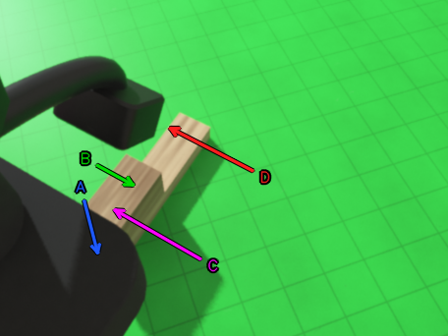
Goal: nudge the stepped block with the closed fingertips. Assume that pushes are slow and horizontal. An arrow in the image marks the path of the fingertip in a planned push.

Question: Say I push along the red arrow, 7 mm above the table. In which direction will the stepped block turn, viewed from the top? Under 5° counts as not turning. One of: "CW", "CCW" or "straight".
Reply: CCW
